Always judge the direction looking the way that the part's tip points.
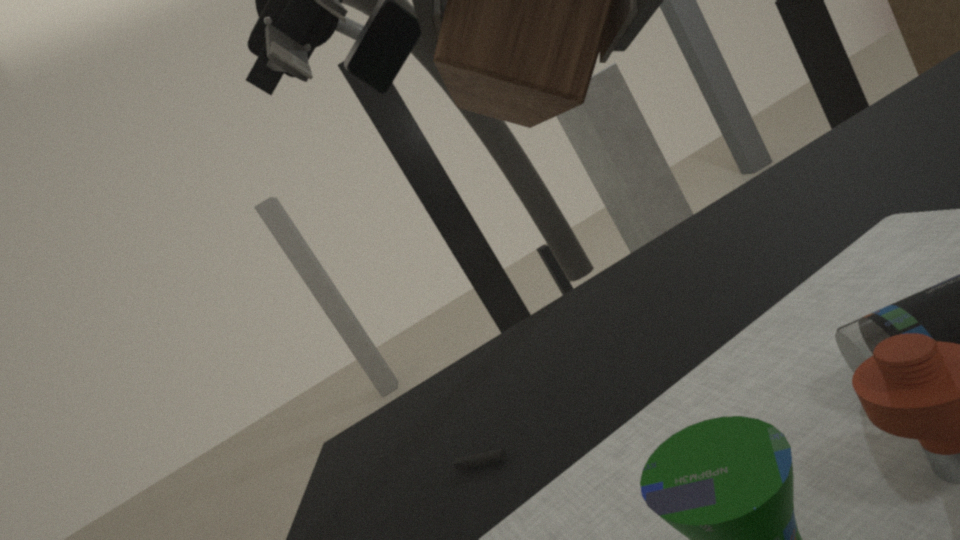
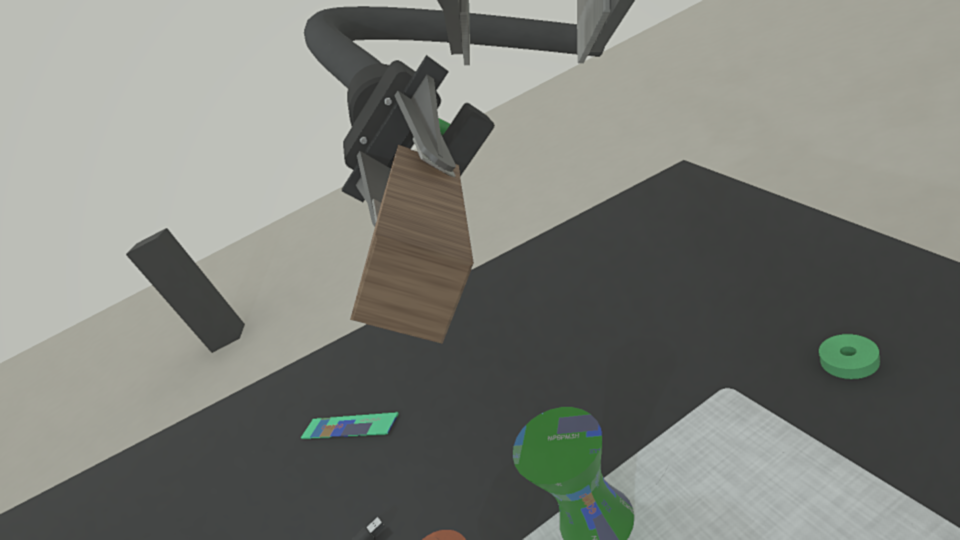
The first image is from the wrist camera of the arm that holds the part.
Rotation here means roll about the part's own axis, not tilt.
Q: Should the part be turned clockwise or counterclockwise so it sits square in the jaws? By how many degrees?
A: 16° counterclockwise
